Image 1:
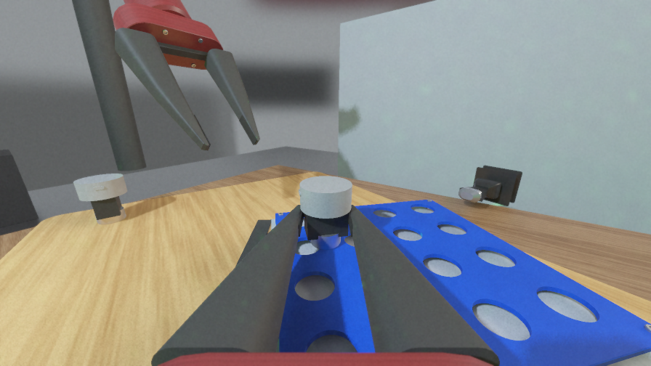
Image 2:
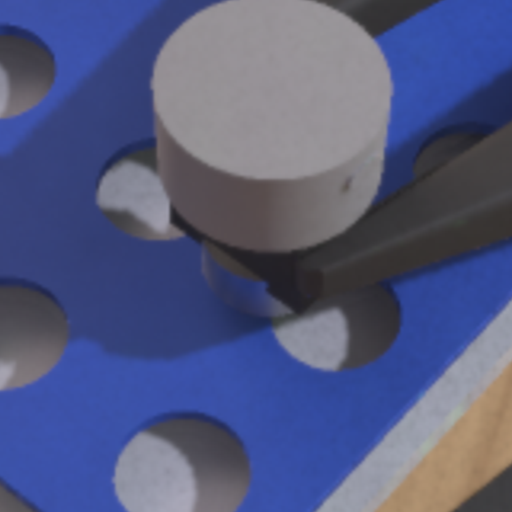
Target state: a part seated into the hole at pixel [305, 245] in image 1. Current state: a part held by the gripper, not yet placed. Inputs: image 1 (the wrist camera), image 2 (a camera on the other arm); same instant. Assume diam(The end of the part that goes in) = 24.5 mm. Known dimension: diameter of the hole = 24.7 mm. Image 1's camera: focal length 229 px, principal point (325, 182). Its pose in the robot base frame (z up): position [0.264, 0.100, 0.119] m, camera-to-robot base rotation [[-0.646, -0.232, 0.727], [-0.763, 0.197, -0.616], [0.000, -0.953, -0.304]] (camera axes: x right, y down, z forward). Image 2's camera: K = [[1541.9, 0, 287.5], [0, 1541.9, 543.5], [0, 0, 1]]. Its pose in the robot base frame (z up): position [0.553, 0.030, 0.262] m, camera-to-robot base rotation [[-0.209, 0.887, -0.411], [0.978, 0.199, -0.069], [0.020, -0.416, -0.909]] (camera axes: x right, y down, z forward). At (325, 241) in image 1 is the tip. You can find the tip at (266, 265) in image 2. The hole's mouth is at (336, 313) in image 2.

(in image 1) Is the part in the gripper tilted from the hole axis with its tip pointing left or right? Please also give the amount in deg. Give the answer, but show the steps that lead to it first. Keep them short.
Tip at (325, 241)
30 mm back along its center line: (325, 207)
If it were straight, that would be at (325, 206)
The difference has a component of 0.3 px right
At about 1.31 px/mm, that's 0.3 / 1.31 = 0.2 mm
Its rear end leans asin(0.2 / 30) = 0° that way
Answer: 0°
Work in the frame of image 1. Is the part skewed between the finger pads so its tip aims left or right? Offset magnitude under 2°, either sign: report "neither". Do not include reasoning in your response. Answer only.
neither
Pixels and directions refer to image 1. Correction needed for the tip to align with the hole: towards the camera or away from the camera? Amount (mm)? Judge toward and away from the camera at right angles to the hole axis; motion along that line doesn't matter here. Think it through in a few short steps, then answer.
Image 1: tip at (325, 241), hole at (305, 245)
Image 2: tip at (266, 265), hole at (336, 313)
Let g be the gap along the axis, d the offset away from image 1's camera, and s the offset to the right in image 1
s ≈ 16.1 mm
In image 1 it looks 2.4 mm out along the axis: 0.84 g + 0.54 d - 0.03 s = 2.4
In image 2 it looks 8.0 mm out along the axis: 0.55 g - 0.6 d + 0.59 s = 8.0
Solving: g = 1.1 mm, d = 3.6 mm
Answer: 3.6 mm towards
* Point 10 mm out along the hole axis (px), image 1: (304, 234)
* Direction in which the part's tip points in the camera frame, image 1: [-0.01, 0.95, 0.32]
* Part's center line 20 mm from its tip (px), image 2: (268, 198)
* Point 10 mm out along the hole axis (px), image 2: (338, 283)
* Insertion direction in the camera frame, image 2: [-0.02, 0.42, 0.91]
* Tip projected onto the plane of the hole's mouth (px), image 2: (266, 268)
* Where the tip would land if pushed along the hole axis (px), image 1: (325, 242)
